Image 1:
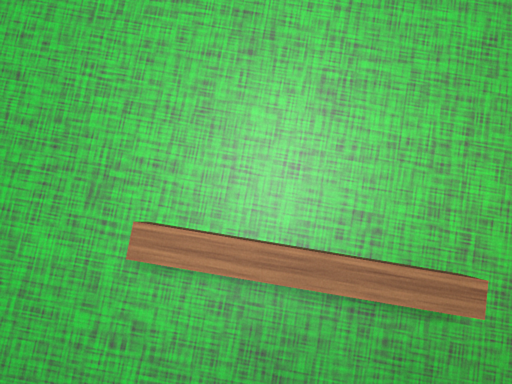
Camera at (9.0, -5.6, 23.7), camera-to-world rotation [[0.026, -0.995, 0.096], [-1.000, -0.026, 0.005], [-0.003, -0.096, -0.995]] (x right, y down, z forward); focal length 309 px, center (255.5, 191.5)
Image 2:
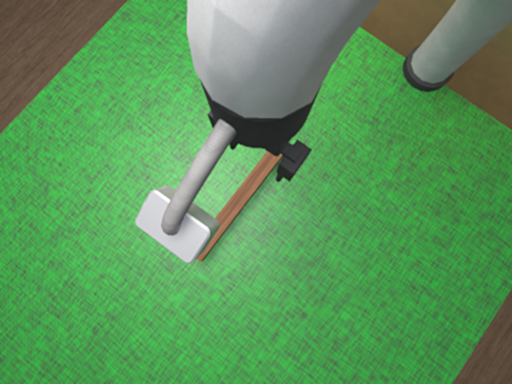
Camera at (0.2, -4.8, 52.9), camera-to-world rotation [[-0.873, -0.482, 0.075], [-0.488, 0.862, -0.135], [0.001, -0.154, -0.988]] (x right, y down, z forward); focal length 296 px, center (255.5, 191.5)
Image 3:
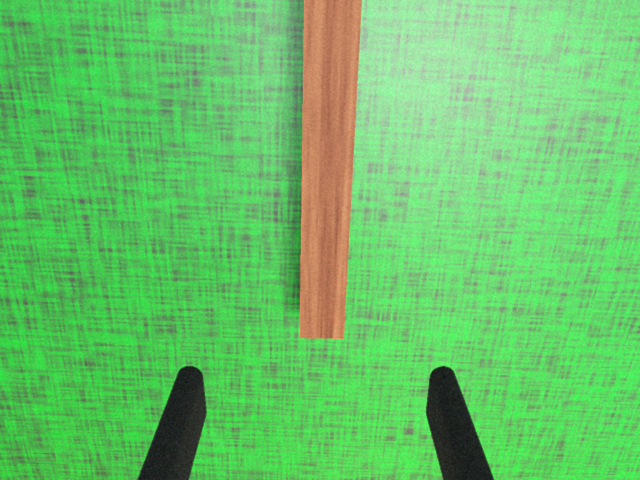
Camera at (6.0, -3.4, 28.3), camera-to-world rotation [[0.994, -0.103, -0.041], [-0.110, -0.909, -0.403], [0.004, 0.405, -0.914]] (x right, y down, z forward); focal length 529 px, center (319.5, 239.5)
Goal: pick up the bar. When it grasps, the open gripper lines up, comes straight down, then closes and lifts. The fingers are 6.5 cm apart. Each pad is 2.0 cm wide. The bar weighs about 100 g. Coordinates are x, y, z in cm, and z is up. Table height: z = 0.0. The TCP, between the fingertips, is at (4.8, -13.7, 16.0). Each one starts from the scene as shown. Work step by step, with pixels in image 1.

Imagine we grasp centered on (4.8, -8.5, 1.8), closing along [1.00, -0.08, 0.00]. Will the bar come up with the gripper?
Open fingertips: (291, 332) and (300, 236)
Their height above the table: 1.8 cm
Way in: clear.
The fingers overlap it by 1.1 cm from their tips.
Width at the pads: 2.5 cm
Once gripped, the pads press on it head-on.
Weight: about 100 g
Center of mass: (303, 266), 0.4 cm horizontally from the middle of where it's gripped
The pads can hold that.
Answer: Yes.

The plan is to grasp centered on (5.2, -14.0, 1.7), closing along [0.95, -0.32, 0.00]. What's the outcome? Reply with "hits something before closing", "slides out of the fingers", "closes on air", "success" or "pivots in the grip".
Open fingertips: (361, 326) and (390, 236)
Their height above the table: 1.7 cm
Way in: clear.
The fingers overlap it by 1.2 cm from their tips.
They meet a corner or a slope.
That's too steep for friction to hold.
Answer: slides out of the fingers

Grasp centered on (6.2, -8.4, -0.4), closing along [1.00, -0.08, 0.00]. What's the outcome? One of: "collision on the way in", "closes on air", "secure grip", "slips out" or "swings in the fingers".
Open fingertips: (287, 302) and (296, 216)
Their height above the table: -0.4 cm
Way in: a finger hits the table at (285, 213).
Answer: collision on the way in

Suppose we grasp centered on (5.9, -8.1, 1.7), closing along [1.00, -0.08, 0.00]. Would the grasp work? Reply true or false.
Open fingertips: (287, 314) and (296, 220)
Their height above the table: 1.7 cm
Way in: clear.
The fingers overlap it by 1.1 cm from their tips.
Width at the pads: 2.5 cm
Once gripped, the pads press on it head-on.
Weight: about 100 g
Center of mass: (303, 266), 0.8 cm horizontally from the middle of where it's gripped
The pads can hold that.
Answer: true
